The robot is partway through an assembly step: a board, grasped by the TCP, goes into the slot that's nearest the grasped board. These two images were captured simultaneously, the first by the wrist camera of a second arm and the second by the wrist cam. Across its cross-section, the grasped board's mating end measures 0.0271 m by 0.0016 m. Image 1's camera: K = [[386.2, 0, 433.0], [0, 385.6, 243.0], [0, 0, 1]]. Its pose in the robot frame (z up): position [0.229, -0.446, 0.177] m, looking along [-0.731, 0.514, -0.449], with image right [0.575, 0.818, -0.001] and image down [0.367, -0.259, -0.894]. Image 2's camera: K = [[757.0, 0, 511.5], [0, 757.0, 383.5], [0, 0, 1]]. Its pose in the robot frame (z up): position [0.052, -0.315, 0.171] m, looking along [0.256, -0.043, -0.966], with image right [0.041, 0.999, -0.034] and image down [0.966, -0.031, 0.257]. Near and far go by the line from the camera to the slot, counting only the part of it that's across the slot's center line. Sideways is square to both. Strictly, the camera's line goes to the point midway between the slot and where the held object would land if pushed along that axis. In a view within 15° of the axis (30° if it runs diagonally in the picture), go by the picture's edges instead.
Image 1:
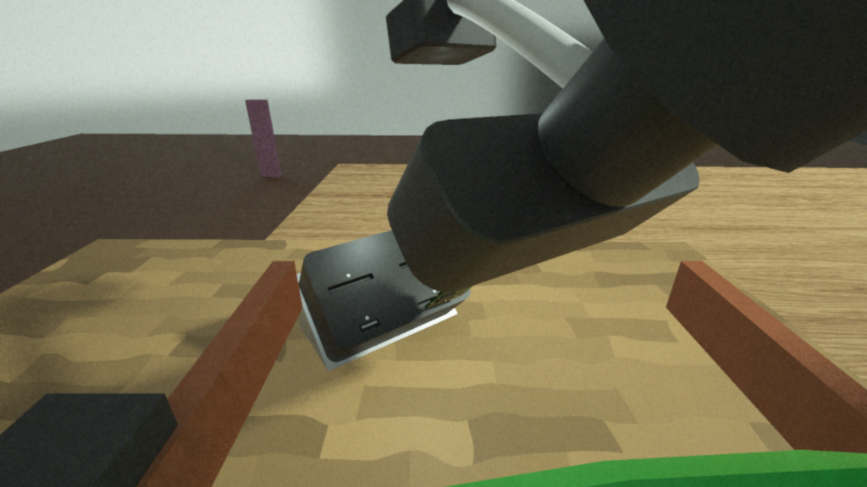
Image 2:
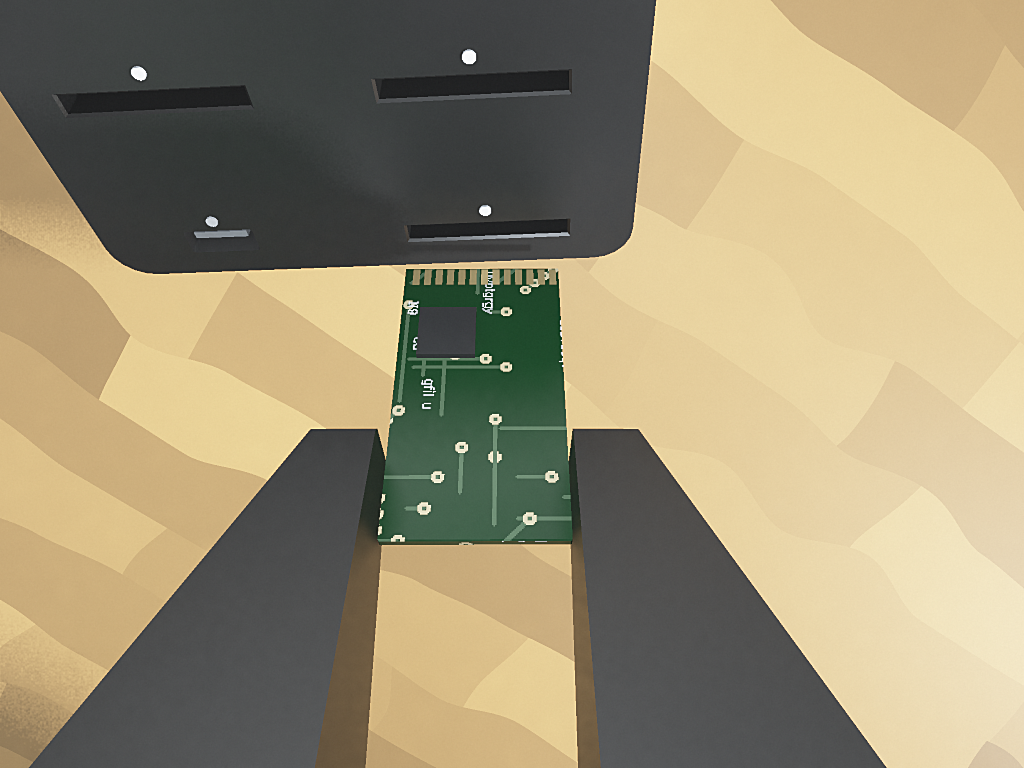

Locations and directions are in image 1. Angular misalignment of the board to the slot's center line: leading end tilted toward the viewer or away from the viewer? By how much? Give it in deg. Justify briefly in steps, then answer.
If it were straight, the board would be seen about 31° from end-on
It's seen about 31° from end-on
Its rear end leans 31 - 31 = 0°
Answer: 0°

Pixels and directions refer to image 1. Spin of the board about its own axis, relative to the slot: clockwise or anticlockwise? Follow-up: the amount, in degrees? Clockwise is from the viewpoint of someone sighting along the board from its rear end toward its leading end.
Clockwise, 3°

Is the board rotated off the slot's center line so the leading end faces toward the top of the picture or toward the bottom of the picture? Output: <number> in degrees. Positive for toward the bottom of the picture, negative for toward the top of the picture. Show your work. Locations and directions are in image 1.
Leading end at (442, 301)
10 mm back along its center line: (449, 295)
If it were straight, that would be at (448, 295)
The difference has a component of 0.2 px toward the bottom of the picture
At about 1.65 px/mm, that's 0.2 / 1.65 = 0.1 mm
Its rear end leans asin(0.1 / 10) = 1° that way, so its leading end points toward the top of the picture
Answer: -1

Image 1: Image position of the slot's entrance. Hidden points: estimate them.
(437, 298)

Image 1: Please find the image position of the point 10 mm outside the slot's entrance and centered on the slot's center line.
(443, 292)

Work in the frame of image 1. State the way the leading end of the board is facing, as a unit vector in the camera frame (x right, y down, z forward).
[-0.37, 0.45, 0.81]

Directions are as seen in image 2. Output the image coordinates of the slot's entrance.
(487, 230)

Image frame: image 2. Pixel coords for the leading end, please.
(482, 271)

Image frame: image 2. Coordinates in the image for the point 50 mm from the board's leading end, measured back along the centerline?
(475, 530)

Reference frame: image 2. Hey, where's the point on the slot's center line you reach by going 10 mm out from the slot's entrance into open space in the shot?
(486, 270)

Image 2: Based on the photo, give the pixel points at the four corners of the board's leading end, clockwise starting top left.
(406, 268), (558, 267), (557, 274), (407, 274)

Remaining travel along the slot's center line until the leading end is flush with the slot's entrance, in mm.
6.0 mm

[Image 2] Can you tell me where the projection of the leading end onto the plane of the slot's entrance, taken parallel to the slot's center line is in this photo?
(483, 247)

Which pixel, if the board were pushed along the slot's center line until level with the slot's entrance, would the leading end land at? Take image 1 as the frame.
(439, 304)

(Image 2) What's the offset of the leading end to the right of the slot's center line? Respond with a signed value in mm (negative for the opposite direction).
-0.7

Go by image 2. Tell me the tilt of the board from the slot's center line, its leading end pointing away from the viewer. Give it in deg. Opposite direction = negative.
-1
